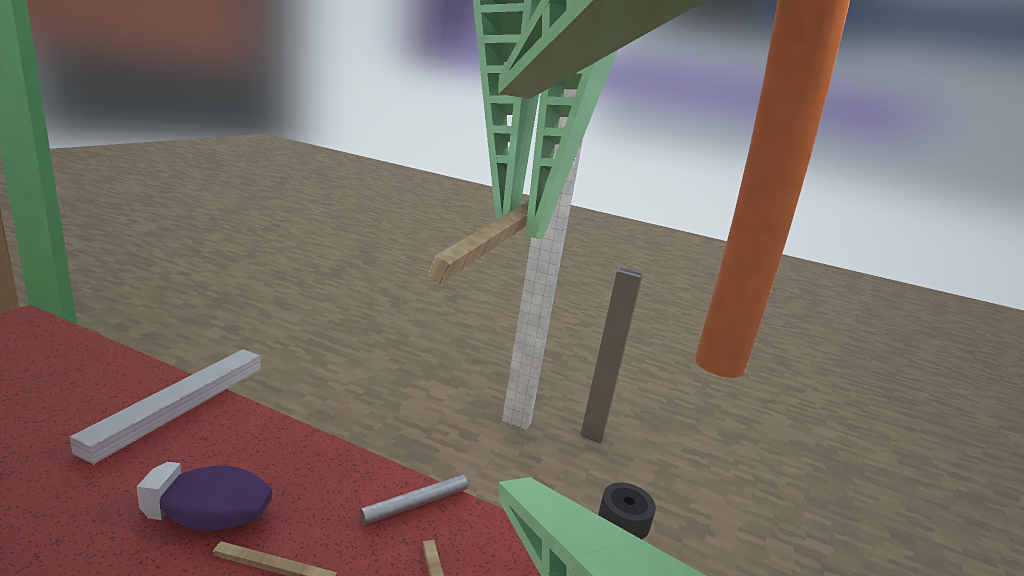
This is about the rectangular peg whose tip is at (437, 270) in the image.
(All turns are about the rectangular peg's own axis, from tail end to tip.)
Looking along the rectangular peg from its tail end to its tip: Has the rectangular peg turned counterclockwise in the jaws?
yes
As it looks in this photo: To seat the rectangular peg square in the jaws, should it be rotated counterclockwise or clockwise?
counterclockwise
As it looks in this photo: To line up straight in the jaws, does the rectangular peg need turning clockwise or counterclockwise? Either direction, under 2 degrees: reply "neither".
counterclockwise
